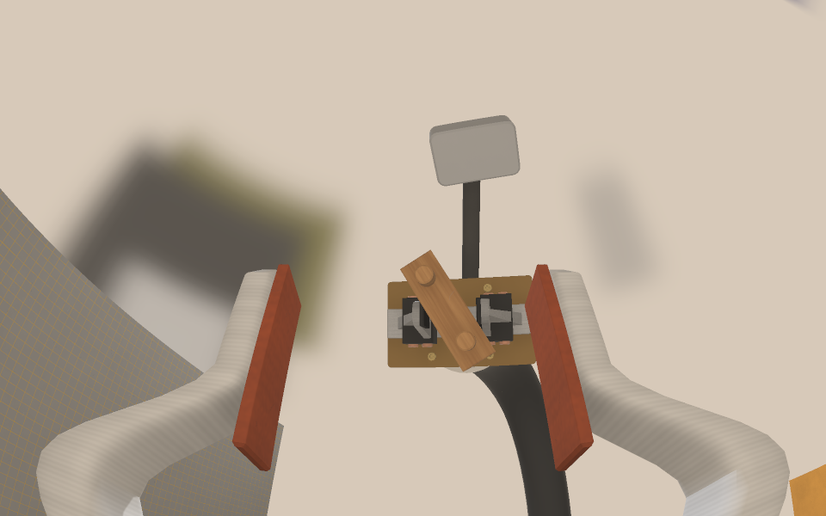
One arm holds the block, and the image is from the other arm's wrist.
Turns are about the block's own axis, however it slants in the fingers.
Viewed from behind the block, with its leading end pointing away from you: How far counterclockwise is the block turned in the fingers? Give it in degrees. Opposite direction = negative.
-31
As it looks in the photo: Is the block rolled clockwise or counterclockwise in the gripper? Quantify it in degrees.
counterclockwise, 31°
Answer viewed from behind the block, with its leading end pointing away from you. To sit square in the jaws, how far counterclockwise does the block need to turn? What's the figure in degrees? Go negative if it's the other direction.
31
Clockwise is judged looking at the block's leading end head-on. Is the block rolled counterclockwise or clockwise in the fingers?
counterclockwise
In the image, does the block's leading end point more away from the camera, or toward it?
toward
